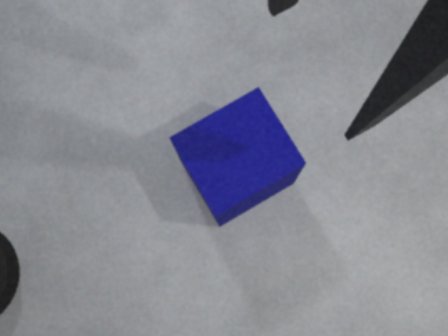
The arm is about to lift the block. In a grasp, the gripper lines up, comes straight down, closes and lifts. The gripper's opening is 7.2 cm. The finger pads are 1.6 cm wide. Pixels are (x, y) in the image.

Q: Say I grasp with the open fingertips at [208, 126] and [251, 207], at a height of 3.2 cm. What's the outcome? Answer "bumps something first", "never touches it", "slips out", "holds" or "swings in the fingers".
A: holds
